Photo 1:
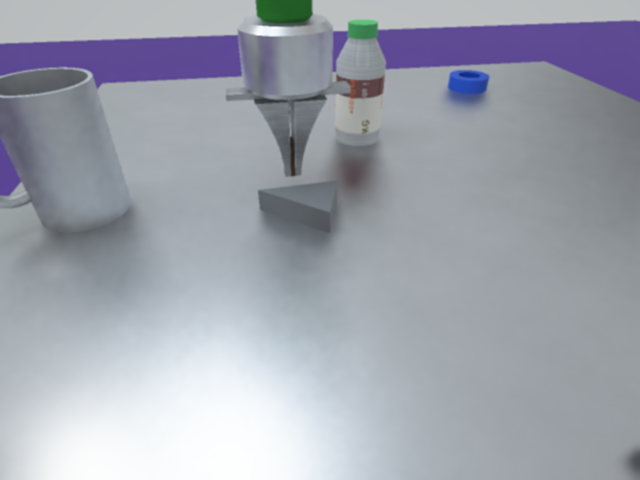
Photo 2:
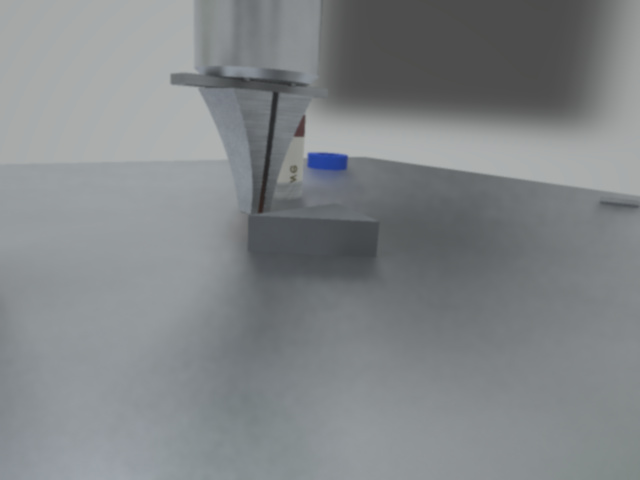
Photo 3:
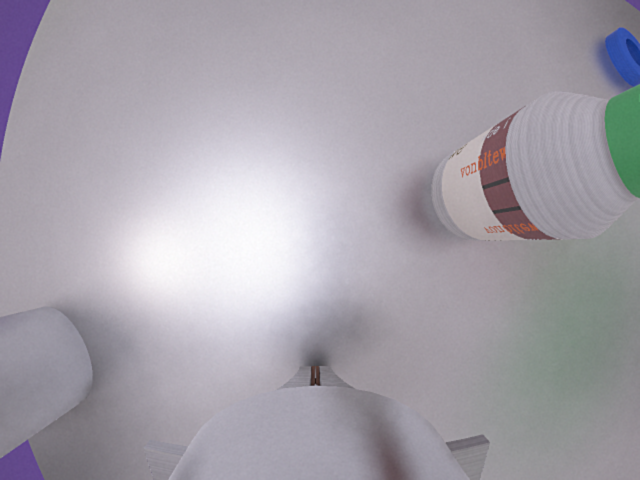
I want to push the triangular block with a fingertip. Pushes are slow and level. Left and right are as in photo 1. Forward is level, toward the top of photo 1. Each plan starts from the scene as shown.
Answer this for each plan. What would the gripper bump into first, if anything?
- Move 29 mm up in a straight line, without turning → Nothing
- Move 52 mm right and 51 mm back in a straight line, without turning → The triangular block
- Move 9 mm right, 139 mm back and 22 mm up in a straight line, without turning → The triangular block
